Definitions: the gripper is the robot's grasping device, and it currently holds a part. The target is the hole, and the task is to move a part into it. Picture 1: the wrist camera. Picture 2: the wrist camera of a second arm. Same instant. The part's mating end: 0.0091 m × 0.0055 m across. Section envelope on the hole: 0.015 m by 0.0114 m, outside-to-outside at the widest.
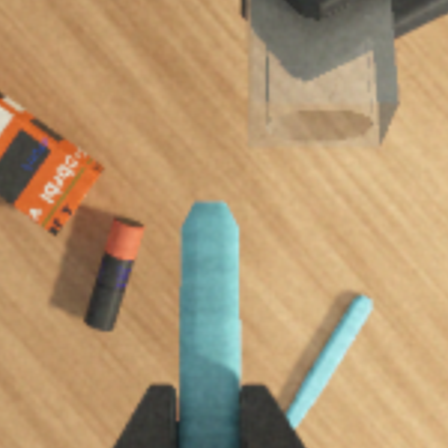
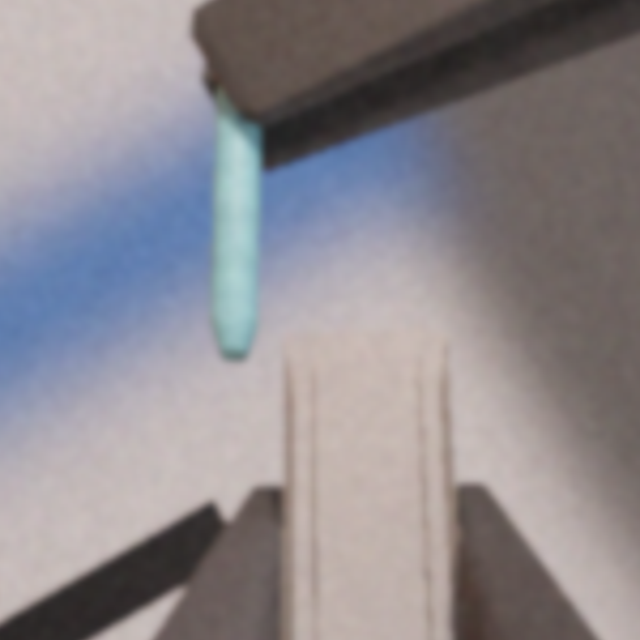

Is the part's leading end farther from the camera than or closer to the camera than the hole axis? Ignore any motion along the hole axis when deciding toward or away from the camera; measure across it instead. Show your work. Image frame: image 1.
Image 1: leading end at (209,204), hole at (319,126)
Image 2: leading end at (233,355), hole at (365,364)
Let g be the gap along the axis, d the offset away from image 1's camera, and s the offset to the right in image 1
s ≈ -16.7 mm
In image 1 it looks 11.6 mm out along the axis: 0.92 g + 0.39 d + 0.03 s = 11.6
In image 2 it looks -15.7 mm across the axis (right is positive): -1.0 d + 0.06 s = -15.7
Solving: g = 6.9 mm, d = 14.7 mm
=> farther
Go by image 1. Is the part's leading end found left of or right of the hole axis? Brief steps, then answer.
Leading end at (209,204), hole at (319,126)
Gap along the axis ≈ 6.8 mm
Pushed straight in, it lands at (209,164)
Its miss has a component of 110.2 px left
Scale that way ≈ 6.59 px/mm
Offset = 110.2 / 6.59 = 16.7 mm
=> left
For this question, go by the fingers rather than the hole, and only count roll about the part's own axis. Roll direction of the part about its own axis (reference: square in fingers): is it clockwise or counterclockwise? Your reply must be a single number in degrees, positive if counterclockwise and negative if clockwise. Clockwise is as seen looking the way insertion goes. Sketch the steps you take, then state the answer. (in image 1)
Across its leading end, its midline runs from (192,204) to (226,204)
Square in the fingers, that would run from (192,204) to (226,204)
So it's rolled about 0°
=> 0
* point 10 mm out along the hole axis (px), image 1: (322,191)
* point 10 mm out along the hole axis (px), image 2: (363,276)
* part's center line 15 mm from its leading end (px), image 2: (235,240)
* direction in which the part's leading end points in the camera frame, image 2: [-0.01, 0.88, -0.47]
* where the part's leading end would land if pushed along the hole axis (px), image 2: (232,411)
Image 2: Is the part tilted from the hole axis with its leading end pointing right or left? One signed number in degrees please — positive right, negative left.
0
